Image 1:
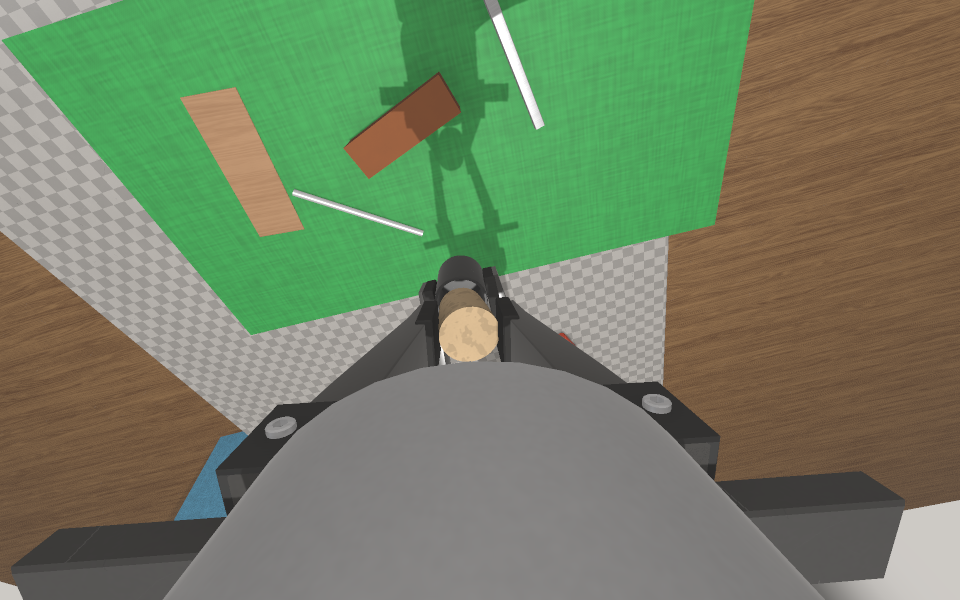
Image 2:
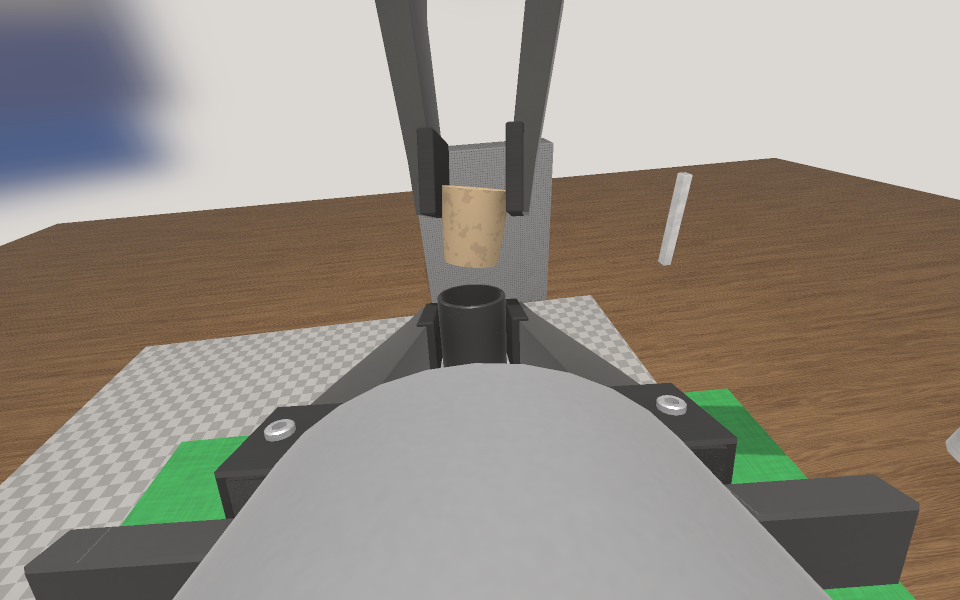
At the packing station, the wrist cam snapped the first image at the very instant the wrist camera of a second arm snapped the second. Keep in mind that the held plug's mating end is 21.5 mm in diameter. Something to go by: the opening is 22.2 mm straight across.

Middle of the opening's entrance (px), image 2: [471, 294]
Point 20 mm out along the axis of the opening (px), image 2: [468, 239]
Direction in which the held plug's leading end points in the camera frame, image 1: [-0.17, -0.37, 0.91]
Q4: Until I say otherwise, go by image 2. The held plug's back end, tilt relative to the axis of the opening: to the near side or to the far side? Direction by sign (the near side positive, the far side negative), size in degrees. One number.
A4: -1
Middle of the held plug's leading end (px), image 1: [461, 308]
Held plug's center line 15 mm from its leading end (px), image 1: [466, 323]
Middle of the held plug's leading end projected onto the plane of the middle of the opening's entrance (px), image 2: [472, 292]
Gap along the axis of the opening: 11.9 mm
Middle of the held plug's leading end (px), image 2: [470, 261]
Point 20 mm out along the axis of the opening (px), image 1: [461, 322]
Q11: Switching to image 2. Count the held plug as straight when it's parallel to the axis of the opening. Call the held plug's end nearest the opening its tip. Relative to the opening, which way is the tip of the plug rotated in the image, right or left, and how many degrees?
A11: Left, 7 degrees
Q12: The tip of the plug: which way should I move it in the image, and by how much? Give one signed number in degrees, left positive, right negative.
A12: -7°
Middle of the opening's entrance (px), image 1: [461, 301]
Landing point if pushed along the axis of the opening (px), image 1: [461, 297]
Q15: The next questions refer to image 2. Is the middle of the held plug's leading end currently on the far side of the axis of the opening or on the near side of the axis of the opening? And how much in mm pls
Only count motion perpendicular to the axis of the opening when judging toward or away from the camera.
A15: 2.3 mm to the far side
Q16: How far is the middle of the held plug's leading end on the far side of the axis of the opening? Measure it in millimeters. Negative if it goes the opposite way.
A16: +2.3
